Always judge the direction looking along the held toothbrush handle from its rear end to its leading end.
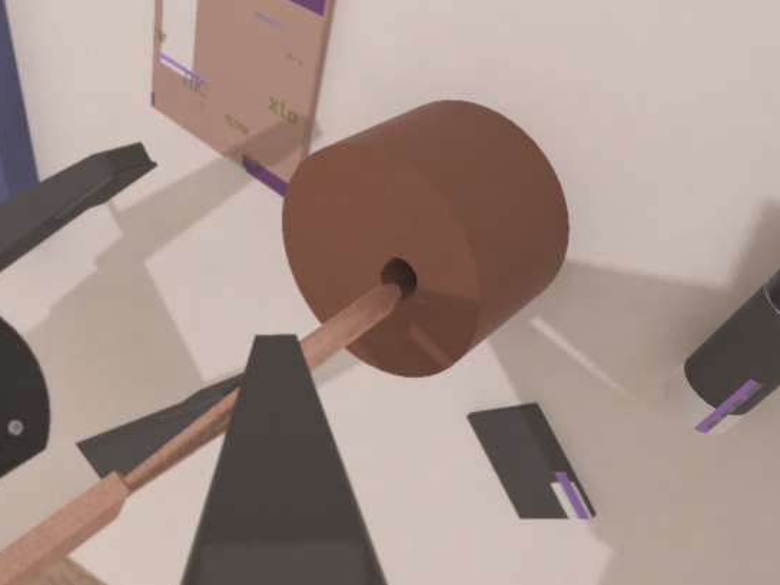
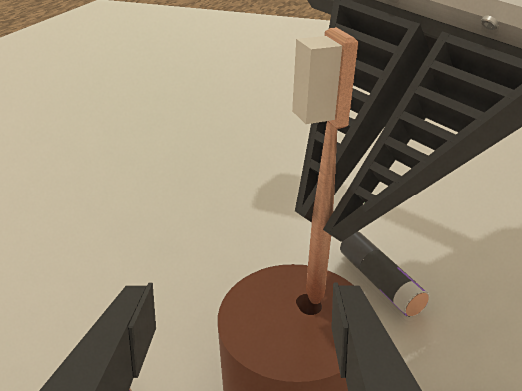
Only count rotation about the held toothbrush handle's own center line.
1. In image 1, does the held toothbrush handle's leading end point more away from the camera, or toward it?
Away

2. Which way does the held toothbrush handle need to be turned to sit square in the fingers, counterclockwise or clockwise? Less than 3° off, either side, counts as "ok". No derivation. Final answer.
Counterclockwise
